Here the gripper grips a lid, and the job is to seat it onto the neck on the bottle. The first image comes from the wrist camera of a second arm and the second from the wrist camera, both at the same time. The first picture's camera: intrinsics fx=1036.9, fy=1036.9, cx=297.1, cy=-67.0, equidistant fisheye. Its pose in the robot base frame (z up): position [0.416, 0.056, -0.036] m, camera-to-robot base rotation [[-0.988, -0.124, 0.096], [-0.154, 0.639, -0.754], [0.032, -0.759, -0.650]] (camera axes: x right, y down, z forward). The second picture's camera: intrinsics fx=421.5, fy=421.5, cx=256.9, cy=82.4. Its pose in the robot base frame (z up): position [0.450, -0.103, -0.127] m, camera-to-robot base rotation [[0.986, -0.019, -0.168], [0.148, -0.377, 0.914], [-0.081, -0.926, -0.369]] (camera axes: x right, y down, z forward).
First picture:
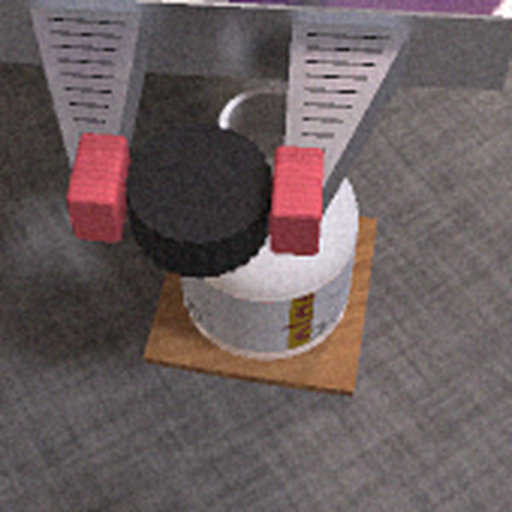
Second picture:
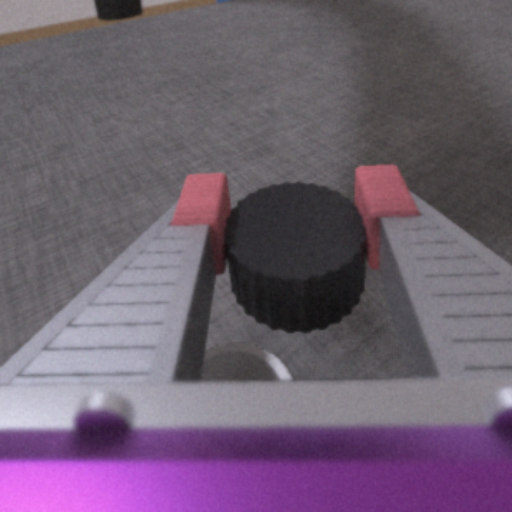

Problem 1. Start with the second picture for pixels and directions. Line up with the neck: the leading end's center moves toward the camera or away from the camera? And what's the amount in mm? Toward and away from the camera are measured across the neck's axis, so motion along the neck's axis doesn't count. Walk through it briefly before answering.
The second picture: leading end at (296, 272), neck at (230, 405)
The first picture: leading end at (201, 218), neck at (268, 124)
Let g be the gap along the axis, d the offset away from the second picture's camera, and s the offset to the right in the second picture
s ≈ 12.8 mm
In the second picture it looks 16.5 mm out along the axis: 0.53 g + 0.84 d - 0.14 s = 16.5
In the first picture it looks -16.9 mm out along the axis: 0.63 g - 0.78 d - 0.05 s = -16.9
Solving: g = 0.6 mm, d = 21.4 mm
So: Toward, 21.4 mm
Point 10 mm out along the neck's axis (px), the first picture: (269, 90)
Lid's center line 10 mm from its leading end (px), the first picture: (199, 185)
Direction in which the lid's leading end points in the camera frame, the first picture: [-0.03, 0.76, 0.65]
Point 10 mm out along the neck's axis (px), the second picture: (222, 356)
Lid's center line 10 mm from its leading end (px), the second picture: (294, 229)
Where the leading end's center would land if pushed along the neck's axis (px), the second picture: (296, 274)
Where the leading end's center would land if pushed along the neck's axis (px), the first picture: (201, 219)
